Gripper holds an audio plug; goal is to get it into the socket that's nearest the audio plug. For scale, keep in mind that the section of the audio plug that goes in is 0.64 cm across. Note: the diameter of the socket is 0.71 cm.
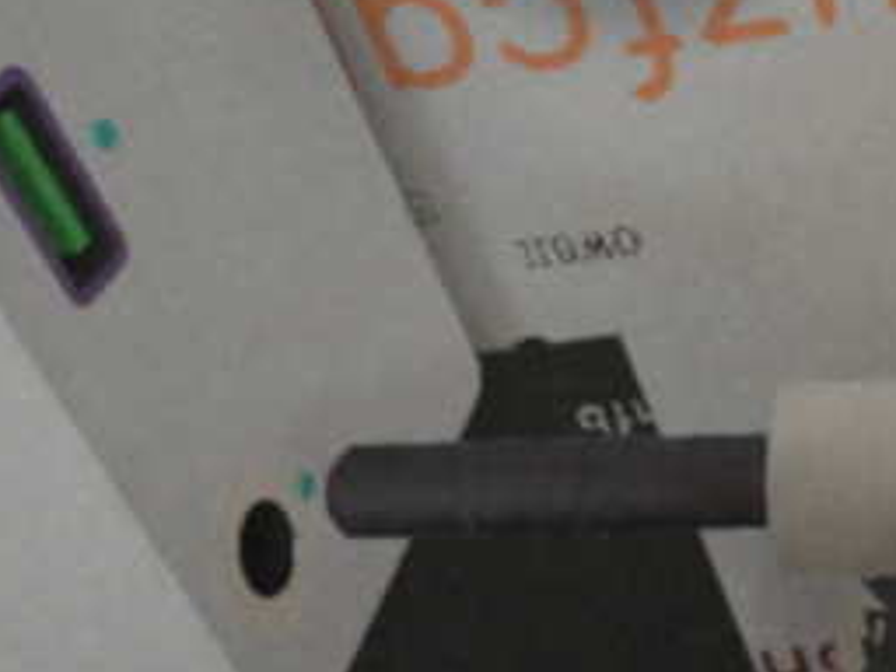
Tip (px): (340, 492)
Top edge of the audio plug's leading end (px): (340, 458)
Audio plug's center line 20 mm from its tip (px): (637, 484)
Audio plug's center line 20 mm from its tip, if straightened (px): (627, 456)
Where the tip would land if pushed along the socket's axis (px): (210, 508)
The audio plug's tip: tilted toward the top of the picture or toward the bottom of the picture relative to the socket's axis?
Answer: Up
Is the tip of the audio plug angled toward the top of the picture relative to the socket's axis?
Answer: Yes
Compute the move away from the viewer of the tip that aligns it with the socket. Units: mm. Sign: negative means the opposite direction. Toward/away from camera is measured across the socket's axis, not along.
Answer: 6.2
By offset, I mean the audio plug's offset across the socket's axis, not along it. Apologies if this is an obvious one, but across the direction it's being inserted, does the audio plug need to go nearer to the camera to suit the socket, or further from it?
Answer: further
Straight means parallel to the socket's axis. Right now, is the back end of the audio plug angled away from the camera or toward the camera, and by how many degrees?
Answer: Away from the camera, 5 degrees
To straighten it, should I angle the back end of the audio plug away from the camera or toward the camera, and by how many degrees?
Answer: Toward the camera, 5 degrees
